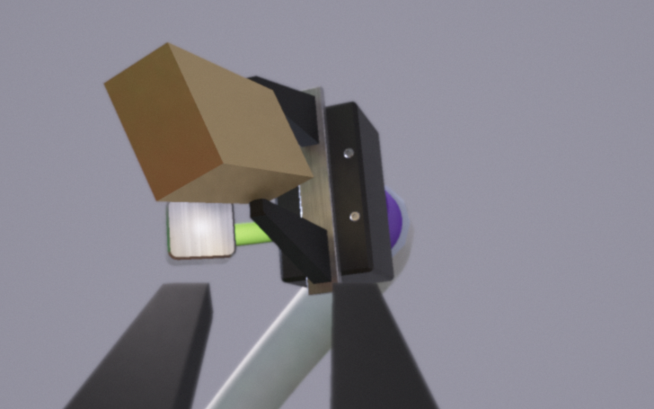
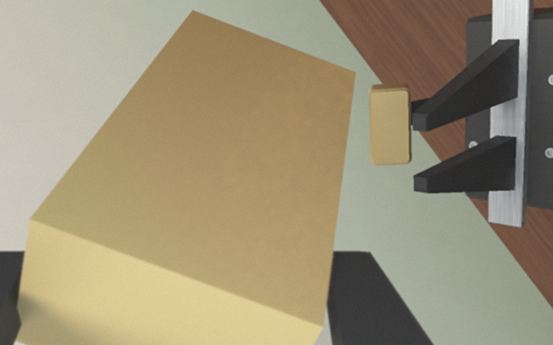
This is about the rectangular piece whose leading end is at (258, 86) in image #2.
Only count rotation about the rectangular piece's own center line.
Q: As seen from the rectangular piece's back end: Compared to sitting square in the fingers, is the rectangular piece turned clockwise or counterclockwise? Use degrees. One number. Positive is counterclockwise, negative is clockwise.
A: -18
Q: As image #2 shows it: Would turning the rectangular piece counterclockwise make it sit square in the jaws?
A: yes
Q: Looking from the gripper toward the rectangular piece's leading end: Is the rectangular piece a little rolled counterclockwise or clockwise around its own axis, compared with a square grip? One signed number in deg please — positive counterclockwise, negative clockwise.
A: -18
